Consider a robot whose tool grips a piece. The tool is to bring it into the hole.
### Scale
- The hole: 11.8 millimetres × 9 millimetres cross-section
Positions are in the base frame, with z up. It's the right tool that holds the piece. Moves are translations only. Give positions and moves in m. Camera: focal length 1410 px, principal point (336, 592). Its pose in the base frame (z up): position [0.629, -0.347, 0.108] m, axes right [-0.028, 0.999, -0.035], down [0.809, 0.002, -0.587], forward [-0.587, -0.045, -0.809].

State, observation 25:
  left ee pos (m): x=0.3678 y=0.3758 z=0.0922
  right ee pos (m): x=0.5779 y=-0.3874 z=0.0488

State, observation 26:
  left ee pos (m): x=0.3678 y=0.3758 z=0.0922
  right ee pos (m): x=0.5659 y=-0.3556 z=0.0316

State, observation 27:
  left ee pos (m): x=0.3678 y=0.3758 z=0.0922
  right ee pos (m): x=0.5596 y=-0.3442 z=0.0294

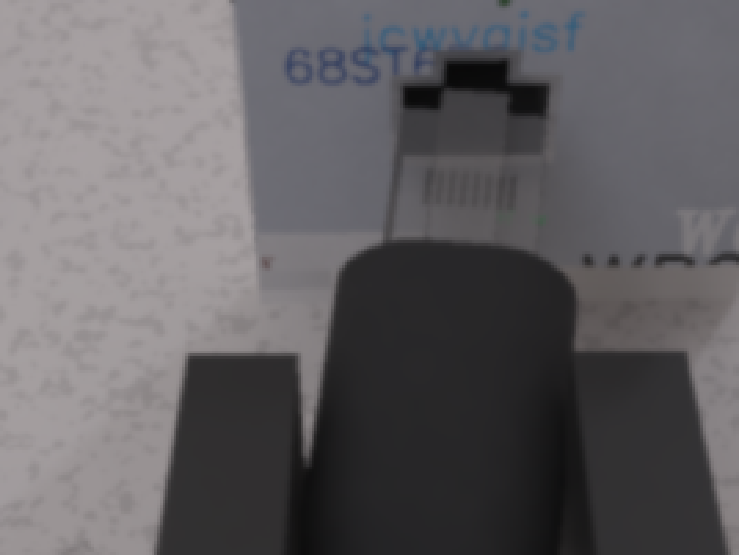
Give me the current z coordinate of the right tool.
0.0294 m
